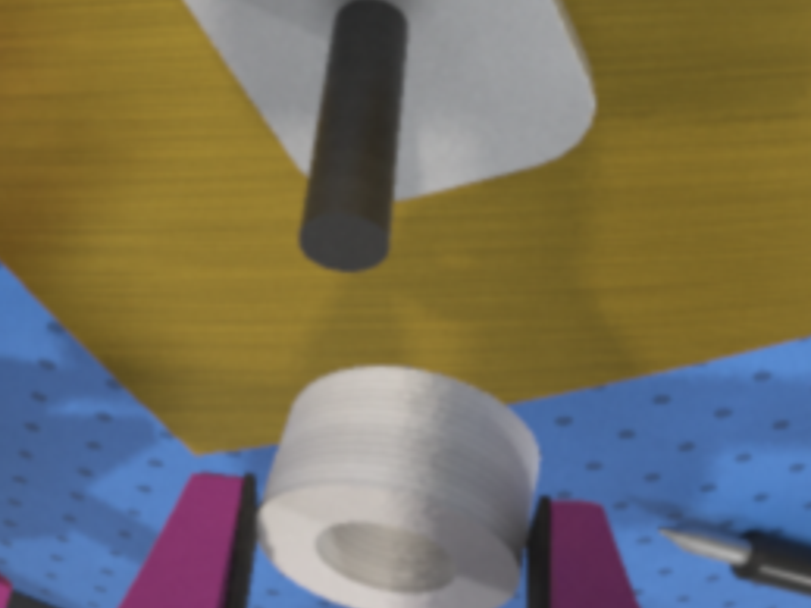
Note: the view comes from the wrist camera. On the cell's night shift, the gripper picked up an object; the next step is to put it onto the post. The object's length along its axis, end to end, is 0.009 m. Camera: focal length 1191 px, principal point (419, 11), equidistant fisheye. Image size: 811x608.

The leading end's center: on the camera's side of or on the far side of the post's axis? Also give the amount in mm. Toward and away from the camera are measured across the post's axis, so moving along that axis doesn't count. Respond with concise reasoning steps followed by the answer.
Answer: Leading end at (414, 442), post at (343, 243)
Gap along the axis ≈ 25.6 mm
Pushed straight on, it lands at (430, 172)
Its miss has a component of 79.5 px towards the camera
Scale that way ≈ 7.75 px/mm
Offset = 79.5 / 7.75 = 10.3 mm
So: Camera's side, 10.3 mm
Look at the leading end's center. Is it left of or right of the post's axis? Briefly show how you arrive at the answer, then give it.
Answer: Leading end at (414, 442), post at (343, 243)
Gap along the axis ≈ 25.6 mm
Pushed straight on, it lands at (430, 172)
Its miss has a component of 79.9 px right
Scale that way ≈ 11.76 px/mm
Offset = 79.9 / 11.76 = 6.8 mm
So: Right
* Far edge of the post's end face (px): (342, 272)
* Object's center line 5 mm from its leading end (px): (399, 502)
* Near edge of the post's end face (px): (345, 213)
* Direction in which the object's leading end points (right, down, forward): [0.19, -0.56, 0.80]
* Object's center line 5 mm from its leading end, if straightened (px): (410, 506)
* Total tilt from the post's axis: 9°
